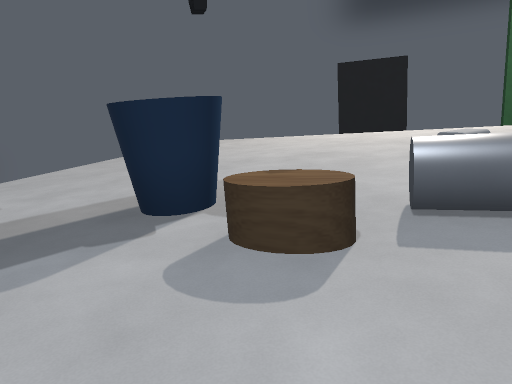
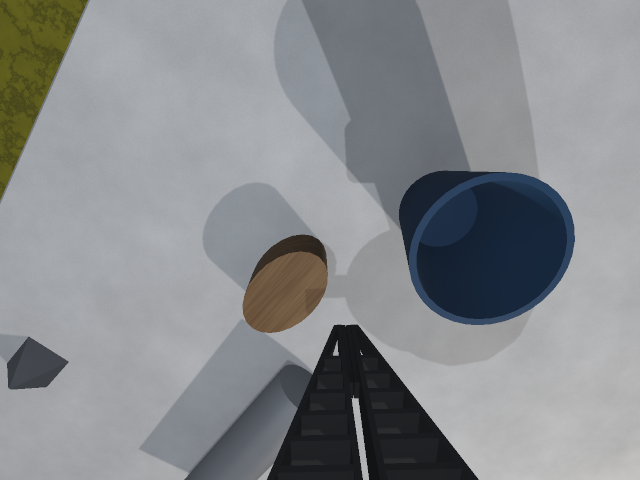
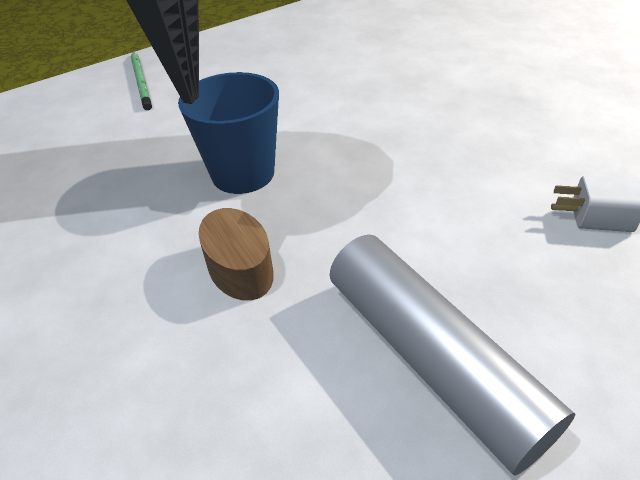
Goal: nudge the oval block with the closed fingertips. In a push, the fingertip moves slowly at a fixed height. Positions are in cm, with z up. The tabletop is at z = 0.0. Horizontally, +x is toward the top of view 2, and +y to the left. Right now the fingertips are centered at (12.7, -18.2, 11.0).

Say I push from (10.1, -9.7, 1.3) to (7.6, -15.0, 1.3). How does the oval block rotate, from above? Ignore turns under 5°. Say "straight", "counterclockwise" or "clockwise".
counterclockwise
